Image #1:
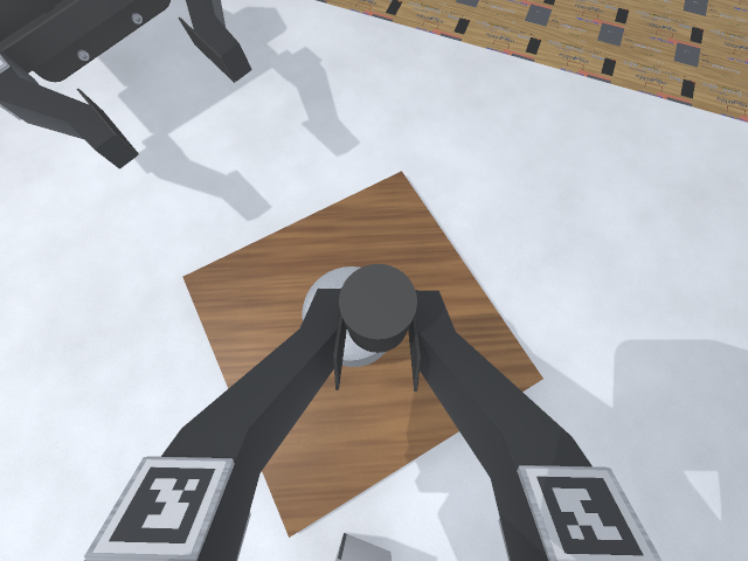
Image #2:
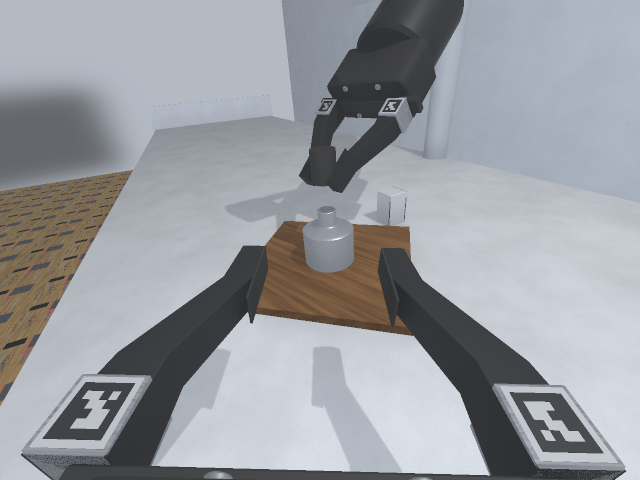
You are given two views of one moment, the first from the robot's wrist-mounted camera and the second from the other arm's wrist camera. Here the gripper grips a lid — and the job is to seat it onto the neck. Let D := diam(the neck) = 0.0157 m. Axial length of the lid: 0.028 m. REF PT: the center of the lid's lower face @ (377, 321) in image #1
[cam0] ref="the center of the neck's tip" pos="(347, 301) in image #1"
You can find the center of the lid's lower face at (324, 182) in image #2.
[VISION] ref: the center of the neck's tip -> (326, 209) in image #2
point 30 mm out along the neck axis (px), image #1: (340, 277)
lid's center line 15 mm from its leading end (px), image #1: (377, 311)
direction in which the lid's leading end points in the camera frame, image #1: [0.01, 0.32, 0.95]
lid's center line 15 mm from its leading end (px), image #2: (323, 164)
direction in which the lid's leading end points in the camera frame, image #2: [0.07, 0.87, 0.49]
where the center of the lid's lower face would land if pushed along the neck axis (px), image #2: (325, 201)
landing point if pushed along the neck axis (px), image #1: (377, 331)
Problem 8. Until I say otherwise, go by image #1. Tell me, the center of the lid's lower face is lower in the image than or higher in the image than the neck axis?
lower
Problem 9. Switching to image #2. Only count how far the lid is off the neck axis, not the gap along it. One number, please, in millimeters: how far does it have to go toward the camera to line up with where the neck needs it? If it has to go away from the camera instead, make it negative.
+17 mm
